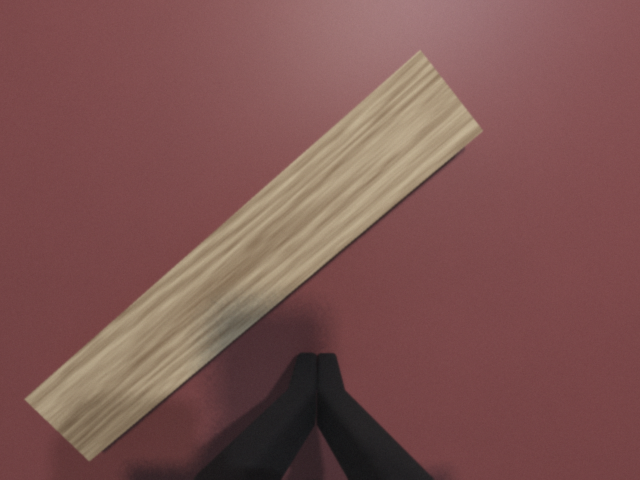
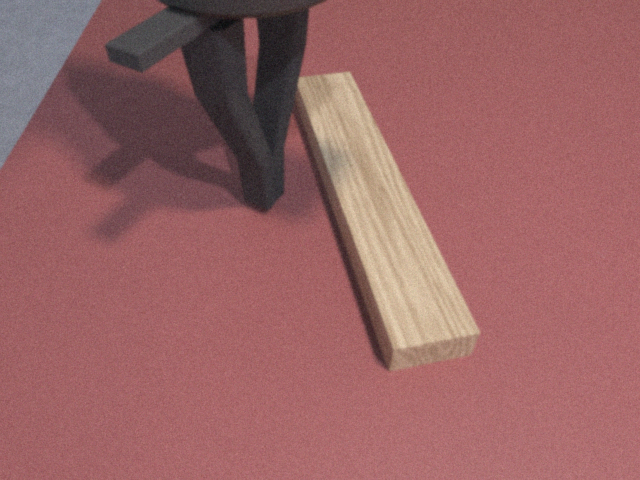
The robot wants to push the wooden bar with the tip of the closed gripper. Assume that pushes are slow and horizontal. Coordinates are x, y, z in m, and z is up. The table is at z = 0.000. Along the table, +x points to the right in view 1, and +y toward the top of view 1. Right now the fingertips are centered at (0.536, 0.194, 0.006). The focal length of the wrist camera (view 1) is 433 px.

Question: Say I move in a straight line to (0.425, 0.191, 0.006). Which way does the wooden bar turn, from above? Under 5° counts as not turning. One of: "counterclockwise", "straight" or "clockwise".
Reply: clockwise
